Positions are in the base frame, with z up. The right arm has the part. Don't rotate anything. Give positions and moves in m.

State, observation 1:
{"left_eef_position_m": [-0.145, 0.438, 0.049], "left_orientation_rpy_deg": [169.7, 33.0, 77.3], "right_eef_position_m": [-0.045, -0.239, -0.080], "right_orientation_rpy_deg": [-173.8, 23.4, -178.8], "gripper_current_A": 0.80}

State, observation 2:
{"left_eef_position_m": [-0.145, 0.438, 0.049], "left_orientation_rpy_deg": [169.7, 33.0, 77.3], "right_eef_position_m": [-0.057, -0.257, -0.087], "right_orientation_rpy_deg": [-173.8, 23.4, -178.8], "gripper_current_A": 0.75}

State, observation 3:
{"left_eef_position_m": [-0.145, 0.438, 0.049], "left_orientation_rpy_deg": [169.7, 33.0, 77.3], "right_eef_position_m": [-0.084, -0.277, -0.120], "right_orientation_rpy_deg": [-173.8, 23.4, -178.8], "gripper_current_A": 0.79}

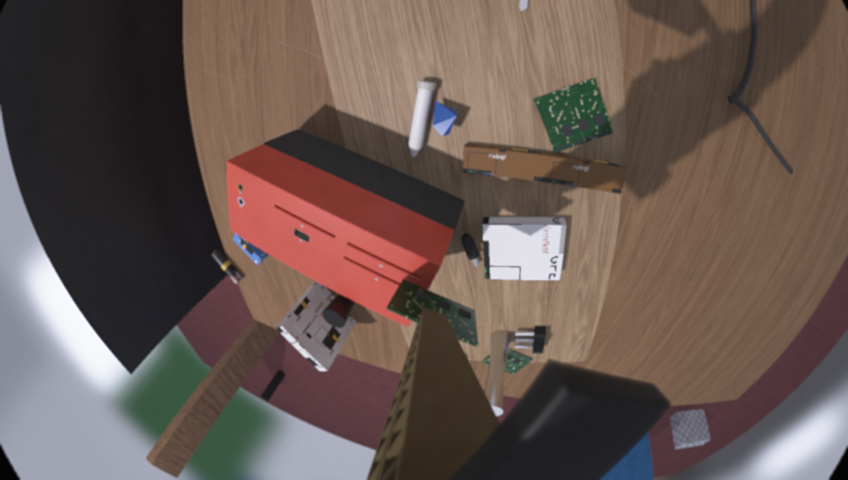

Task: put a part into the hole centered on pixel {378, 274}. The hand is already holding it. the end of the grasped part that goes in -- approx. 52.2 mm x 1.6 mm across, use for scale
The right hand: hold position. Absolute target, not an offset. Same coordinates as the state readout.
[-0.084, -0.277, -0.120]
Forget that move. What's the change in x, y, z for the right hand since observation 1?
[-0.039, -0.038, -0.040]
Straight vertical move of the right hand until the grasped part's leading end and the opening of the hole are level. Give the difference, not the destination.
[0.000, 0.000, -0.001]
